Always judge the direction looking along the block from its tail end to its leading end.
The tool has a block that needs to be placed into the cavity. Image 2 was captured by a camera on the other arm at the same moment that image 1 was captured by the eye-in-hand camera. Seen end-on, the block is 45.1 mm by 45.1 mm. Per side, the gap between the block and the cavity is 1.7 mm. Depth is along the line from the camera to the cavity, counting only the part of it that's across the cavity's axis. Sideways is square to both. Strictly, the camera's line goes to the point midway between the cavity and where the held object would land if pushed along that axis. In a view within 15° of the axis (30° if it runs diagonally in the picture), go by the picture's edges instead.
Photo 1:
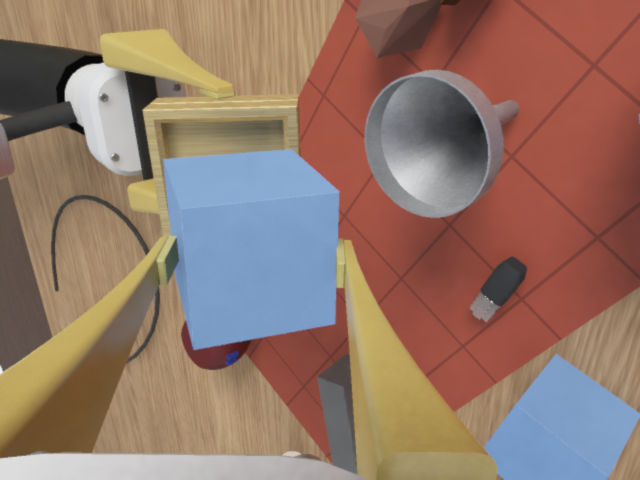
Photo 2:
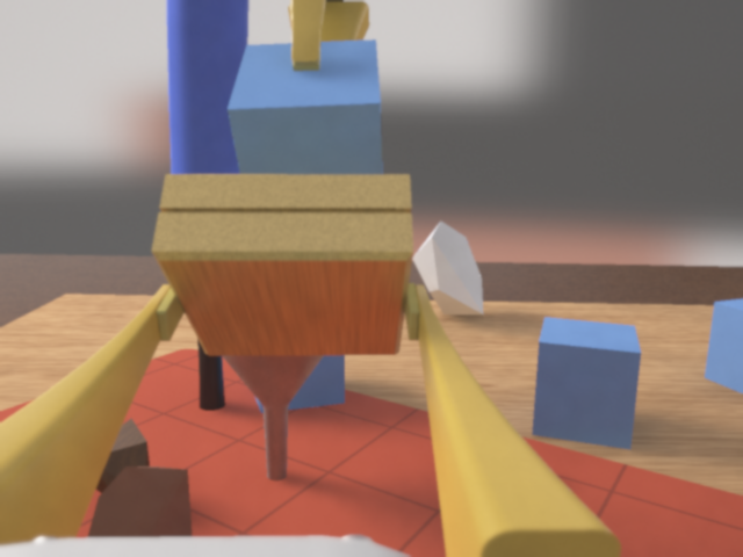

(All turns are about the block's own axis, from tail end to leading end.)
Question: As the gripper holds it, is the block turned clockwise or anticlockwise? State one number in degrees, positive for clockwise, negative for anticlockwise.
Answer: -0.2
